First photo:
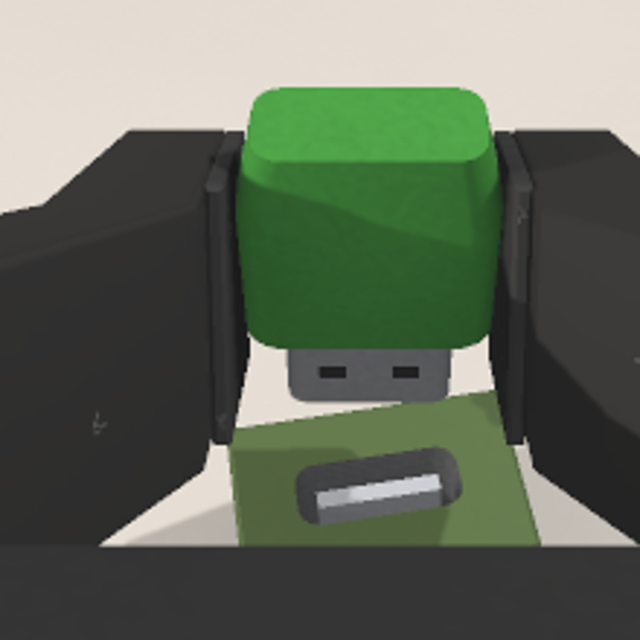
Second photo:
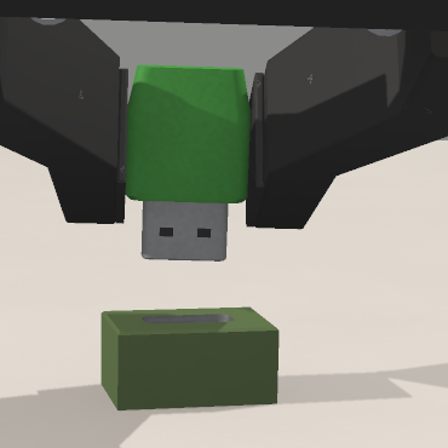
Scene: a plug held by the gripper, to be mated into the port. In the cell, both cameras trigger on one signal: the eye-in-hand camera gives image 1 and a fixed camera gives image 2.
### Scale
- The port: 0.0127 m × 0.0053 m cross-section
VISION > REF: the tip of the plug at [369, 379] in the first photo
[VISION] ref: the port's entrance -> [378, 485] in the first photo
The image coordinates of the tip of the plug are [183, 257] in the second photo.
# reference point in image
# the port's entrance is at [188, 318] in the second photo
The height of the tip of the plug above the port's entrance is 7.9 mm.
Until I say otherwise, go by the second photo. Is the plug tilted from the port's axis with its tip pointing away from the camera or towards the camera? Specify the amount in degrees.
Away, 1°
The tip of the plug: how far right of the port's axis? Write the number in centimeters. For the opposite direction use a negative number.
-0.08
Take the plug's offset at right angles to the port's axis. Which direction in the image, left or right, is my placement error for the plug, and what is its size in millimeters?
Left, 0.8 mm
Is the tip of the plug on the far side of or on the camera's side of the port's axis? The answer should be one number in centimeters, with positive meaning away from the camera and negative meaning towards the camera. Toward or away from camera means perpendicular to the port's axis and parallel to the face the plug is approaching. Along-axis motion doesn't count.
0.42
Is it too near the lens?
No
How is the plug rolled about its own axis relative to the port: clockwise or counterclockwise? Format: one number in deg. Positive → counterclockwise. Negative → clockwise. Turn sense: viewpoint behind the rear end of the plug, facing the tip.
-9
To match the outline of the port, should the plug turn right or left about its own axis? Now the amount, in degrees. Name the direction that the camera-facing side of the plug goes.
Right, 9°
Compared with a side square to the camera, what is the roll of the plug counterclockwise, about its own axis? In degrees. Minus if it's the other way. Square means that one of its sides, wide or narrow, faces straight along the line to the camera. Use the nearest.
3
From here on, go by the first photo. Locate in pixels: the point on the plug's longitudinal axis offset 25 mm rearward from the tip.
[369, 143]
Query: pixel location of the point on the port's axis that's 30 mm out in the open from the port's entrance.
[371, 222]
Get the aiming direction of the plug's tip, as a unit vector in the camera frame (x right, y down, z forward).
[0.00, 0.69, 0.73]
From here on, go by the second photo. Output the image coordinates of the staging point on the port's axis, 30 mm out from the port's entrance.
[191, 103]
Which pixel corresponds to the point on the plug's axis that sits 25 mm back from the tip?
[189, 80]
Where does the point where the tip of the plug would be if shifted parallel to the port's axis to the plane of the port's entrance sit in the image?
[182, 312]
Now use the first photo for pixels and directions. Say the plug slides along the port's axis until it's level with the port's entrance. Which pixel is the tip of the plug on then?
[371, 438]
